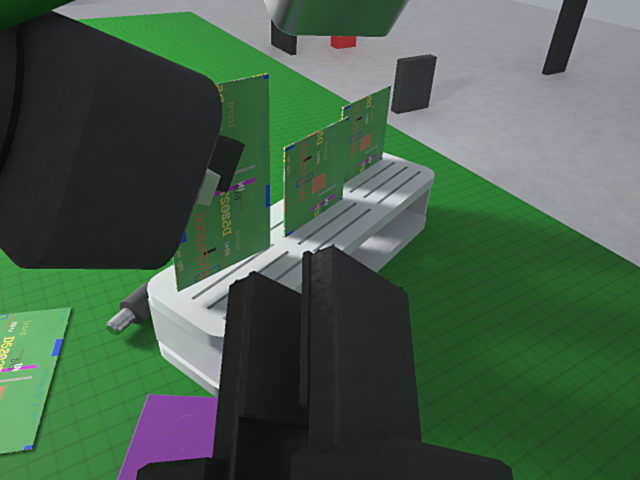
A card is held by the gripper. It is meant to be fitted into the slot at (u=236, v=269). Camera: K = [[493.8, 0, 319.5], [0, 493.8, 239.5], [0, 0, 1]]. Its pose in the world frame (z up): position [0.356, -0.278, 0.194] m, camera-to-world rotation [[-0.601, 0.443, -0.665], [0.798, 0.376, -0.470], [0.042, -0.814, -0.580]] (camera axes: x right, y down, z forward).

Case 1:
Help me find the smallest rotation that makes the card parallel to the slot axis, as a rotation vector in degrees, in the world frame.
[-2, 2, 0]
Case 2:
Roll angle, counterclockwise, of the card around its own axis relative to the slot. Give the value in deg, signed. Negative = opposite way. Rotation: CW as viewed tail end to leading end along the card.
-7
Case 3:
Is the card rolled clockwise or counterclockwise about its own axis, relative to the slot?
Clockwise
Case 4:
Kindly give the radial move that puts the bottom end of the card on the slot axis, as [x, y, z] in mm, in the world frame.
[-5.3, 0.2, 0.0]
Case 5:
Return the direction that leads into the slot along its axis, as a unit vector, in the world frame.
[0.00, 0.00, -1.00]
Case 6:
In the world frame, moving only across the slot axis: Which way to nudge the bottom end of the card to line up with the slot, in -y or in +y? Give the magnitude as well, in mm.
+y, 0.2 mm
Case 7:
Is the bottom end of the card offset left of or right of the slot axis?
Left
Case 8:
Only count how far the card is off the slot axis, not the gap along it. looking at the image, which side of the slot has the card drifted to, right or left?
left
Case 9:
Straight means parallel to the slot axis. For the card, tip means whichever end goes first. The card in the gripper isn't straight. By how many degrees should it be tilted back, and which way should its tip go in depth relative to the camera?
3°, tip away from the camera
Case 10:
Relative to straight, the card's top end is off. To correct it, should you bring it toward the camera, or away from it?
toward
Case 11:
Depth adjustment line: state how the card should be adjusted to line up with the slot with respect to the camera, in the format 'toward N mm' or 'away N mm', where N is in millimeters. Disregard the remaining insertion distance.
away 3.4 mm
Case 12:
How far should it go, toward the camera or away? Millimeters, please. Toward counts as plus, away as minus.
-3.4 mm
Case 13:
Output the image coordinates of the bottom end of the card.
(227, 267)
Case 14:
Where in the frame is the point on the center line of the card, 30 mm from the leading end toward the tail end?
(223, 212)
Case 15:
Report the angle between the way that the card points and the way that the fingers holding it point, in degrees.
63°
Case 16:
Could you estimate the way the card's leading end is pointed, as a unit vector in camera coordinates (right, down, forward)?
[-0.05, 0.84, 0.54]
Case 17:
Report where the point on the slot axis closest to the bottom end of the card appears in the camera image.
(235, 262)
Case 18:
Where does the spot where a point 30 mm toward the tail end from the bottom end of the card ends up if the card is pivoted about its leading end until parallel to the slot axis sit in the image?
(222, 214)
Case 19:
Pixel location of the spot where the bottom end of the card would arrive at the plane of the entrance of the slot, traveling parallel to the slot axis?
(227, 274)
